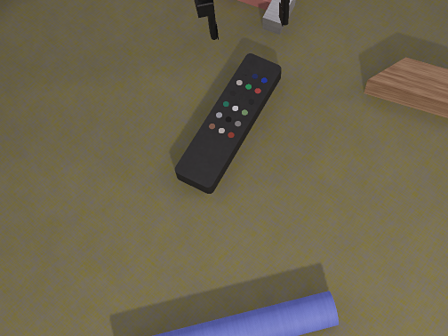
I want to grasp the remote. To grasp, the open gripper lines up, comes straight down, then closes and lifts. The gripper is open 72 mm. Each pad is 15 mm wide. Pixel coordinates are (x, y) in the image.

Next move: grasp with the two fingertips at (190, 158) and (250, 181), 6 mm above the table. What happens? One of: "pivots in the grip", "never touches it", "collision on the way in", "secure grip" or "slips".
collision on the way in
